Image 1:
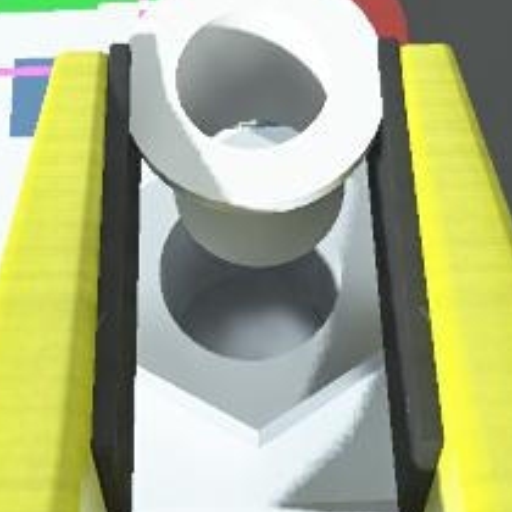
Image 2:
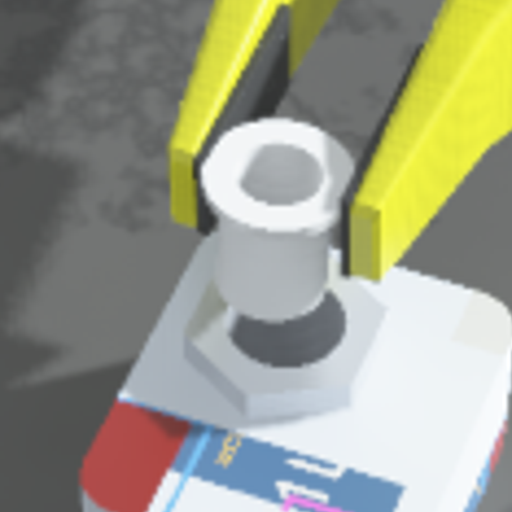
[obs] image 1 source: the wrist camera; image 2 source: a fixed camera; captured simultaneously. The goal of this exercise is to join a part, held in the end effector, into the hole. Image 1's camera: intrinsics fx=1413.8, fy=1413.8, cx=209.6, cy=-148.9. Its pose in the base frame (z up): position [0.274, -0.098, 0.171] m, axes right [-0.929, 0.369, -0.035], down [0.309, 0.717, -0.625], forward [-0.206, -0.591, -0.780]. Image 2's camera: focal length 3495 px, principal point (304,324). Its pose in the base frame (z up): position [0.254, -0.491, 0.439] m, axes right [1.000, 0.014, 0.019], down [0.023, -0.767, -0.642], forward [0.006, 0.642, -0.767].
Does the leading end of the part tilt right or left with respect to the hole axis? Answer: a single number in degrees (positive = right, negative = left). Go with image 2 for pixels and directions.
-2
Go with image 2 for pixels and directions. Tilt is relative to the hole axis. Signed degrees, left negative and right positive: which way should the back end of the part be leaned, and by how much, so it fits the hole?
-2°
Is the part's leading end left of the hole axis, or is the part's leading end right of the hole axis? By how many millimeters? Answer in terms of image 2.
2.3 mm left
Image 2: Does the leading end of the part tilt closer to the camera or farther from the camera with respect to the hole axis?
closer
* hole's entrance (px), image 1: (249,269)
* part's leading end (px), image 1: (258,182)
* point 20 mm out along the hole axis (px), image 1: (247,181)
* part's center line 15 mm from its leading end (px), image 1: (254,114)
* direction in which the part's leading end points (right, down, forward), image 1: [0.05, 0.58, 0.81]
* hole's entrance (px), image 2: (286,321)
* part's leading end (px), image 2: (271,280)
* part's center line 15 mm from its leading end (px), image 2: (276,209)
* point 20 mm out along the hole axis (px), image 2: (288,233)
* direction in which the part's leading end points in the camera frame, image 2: [-0.06, 0.67, 0.74]
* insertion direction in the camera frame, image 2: [-0.02, 0.64, 0.77]
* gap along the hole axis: 12.7 mm
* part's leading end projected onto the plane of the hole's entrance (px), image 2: (270,334)
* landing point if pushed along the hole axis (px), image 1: (260,236)
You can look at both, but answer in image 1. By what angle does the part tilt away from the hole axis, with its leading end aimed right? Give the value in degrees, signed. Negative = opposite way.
1
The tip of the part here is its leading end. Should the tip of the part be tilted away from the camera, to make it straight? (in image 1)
No
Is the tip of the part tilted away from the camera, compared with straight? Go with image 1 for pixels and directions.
Yes
